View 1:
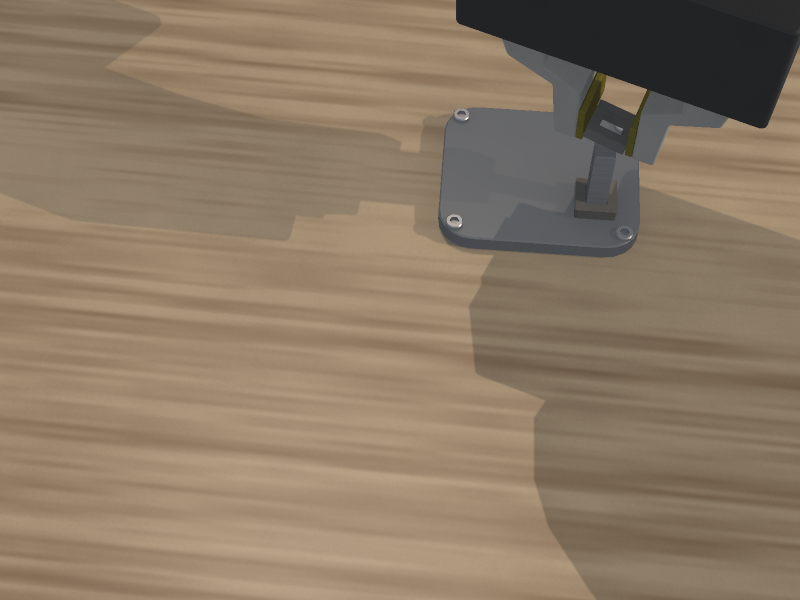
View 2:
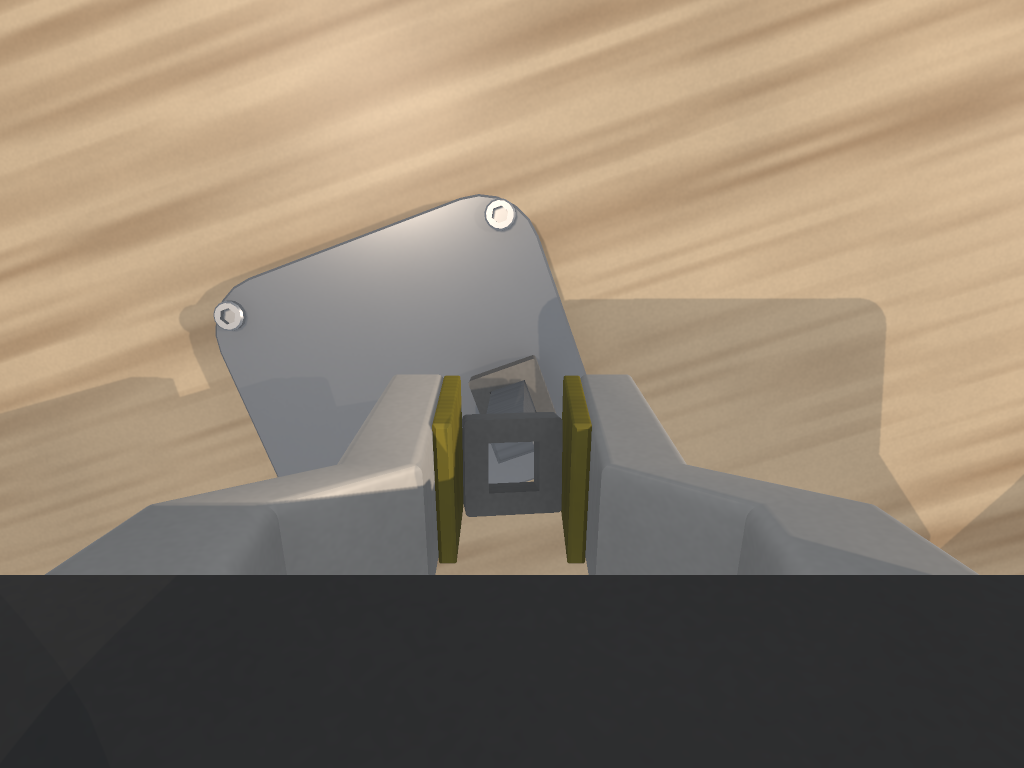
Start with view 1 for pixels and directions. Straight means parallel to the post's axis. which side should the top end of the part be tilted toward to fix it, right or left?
left

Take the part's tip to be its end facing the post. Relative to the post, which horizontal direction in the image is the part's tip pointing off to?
Left

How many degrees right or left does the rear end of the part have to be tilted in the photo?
9.7° left.

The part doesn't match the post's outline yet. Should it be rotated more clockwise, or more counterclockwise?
It should be rotated more counterclockwise.
